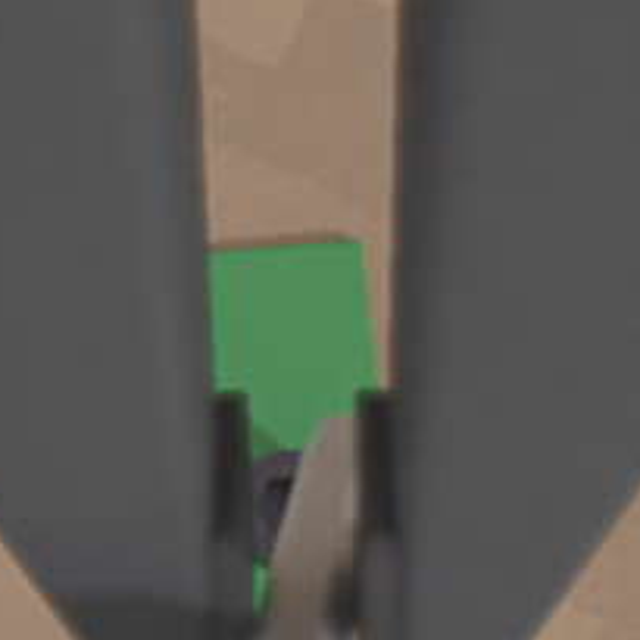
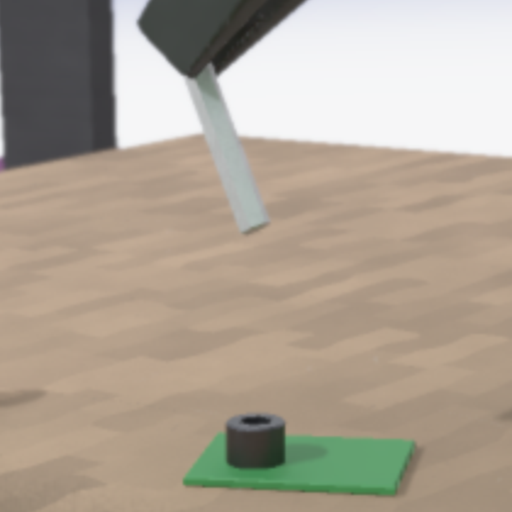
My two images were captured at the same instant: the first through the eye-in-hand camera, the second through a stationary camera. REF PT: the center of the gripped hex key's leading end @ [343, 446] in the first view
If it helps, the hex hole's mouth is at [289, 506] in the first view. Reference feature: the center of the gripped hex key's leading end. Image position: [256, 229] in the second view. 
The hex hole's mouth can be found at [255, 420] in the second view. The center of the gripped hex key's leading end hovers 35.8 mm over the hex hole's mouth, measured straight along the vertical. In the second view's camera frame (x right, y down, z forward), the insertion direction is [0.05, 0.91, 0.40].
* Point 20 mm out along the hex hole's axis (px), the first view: [316, 477]
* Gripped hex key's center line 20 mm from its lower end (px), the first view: [325, 529]
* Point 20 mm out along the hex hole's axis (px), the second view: [255, 316]
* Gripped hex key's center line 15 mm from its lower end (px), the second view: [227, 152]
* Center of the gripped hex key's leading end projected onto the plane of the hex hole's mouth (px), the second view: [256, 420]
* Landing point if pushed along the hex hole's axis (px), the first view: [290, 505]
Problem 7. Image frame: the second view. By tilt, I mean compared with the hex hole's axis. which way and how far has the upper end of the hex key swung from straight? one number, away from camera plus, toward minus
+20°
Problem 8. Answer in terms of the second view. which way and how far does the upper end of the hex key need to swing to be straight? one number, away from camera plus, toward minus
-20°
